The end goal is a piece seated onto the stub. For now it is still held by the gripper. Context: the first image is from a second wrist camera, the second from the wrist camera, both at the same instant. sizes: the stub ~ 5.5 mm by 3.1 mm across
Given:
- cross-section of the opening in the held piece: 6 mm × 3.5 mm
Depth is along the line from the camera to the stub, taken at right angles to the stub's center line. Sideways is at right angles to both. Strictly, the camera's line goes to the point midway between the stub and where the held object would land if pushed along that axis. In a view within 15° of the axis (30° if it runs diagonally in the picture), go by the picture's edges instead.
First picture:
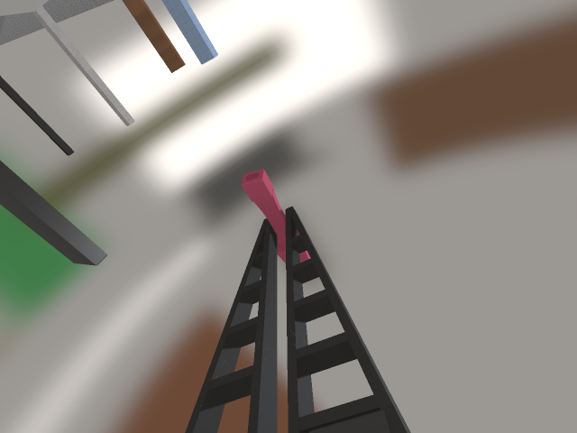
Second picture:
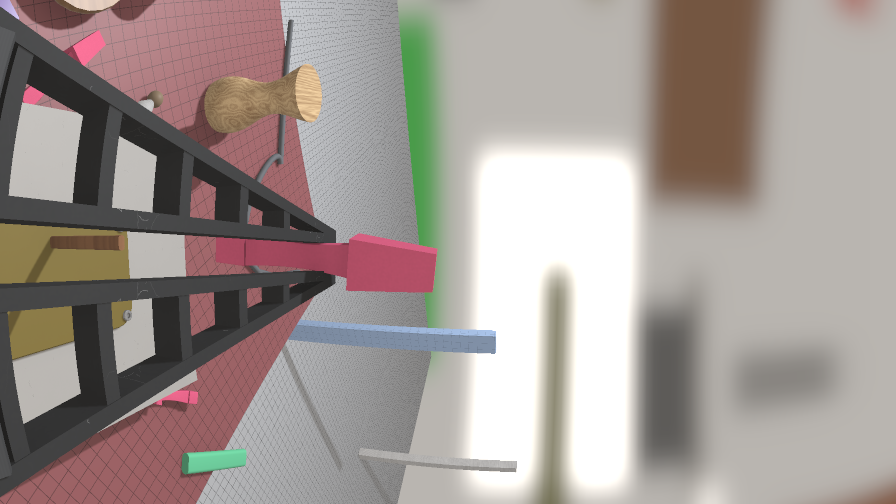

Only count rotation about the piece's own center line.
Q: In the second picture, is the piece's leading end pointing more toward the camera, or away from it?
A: away

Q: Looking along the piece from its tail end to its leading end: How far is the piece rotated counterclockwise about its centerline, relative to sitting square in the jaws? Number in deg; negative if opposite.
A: 10

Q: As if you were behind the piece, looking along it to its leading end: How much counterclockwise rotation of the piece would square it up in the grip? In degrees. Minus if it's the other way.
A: -10
